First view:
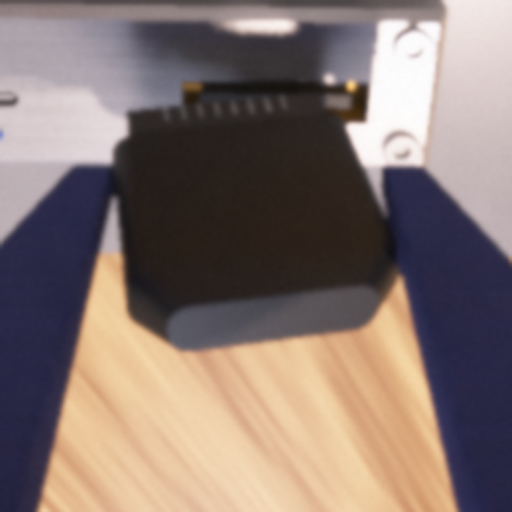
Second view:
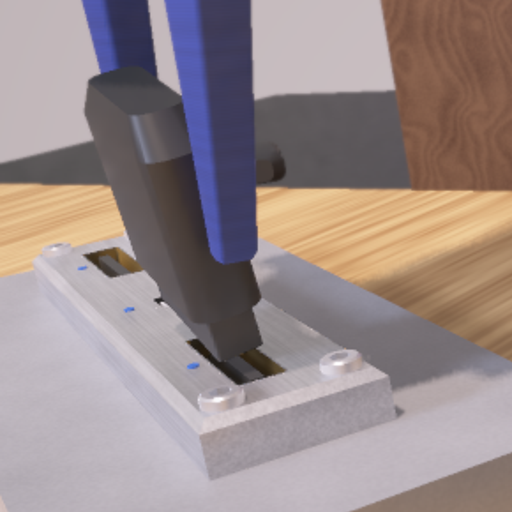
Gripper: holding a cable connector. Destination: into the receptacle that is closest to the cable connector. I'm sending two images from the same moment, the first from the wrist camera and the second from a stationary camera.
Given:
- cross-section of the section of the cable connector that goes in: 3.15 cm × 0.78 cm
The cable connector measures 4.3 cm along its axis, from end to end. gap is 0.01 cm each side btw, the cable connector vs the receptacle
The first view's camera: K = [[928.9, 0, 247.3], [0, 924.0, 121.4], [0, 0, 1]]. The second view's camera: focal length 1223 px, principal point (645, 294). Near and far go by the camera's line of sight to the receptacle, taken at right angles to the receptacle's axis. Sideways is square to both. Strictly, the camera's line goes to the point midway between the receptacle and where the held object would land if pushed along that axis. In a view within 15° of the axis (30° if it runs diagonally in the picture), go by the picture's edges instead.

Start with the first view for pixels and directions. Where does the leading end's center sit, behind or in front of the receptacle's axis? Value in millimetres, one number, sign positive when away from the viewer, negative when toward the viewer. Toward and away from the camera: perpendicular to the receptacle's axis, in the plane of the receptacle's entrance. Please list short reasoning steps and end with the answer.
The first view: leading end at (223, 119), receptacle at (275, 103)
The second view: leading end at (210, 320), receptacle at (233, 355)
Let g be the gap along the axis, d the offset away from the first view's camera, and s the offset to the right in the first view
s ≈ -8.6 mm
In the first view it looks 2.3 mm out along the axis: 0.49 g + 0.87 d + 0.05 s = 2.3
In the second view it looks 7.0 mm out along the axis: 0.96 g - 0.07 d - 0.29 s = 7.0
Solving: g = 4.7 mm, d = 0.5 mm
Answer: 0.5
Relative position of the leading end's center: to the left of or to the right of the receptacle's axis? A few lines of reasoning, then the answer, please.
Leading end at (223, 119), receptacle at (275, 103)
Gap along the axis ≈ 4.7 mm
Pushed straight in, it lands at (224, 105)
Its miss has a component of 51.5 px to the left
Scale that way ≈ 5.96 px/mm
Offset = 51.5 / 5.96 = 8.6 mm
Answer: left
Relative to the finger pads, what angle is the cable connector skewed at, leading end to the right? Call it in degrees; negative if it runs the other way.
-10
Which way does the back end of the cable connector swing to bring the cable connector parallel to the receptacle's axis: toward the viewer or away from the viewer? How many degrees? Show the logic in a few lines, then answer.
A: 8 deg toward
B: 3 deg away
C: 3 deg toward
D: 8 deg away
If it were straight, the cable connector would be seen about 30° from end-on
It's seen about 38° from end-on
Its back end leans 38 - 30 = 8° away from the viewer, so its leading end points toward the viewer
Answer: A
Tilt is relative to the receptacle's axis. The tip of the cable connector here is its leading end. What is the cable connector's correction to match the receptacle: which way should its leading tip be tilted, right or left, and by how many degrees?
Right, 10 degrees
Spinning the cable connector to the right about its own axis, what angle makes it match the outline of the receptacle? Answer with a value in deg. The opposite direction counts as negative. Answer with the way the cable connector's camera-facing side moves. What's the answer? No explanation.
1
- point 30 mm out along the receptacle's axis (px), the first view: (280, 207)
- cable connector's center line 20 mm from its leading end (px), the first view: (244, 200)
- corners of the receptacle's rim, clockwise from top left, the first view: (180, 80), (372, 83), (368, 125), (181, 122)
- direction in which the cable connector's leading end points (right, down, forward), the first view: [-0.17, -0.60, 0.78]
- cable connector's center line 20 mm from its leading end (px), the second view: (176, 218)
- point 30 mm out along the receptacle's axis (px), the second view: (196, 184)
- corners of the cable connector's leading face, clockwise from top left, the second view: (160, 297), (202, 281), (264, 345), (219, 363)
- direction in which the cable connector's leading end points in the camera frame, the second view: [0.10, 0.86, 0.50]
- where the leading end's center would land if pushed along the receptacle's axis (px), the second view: (216, 345)
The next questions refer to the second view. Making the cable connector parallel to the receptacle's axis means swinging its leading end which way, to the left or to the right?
left
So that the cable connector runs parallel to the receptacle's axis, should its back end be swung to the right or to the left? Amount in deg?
5 deg right
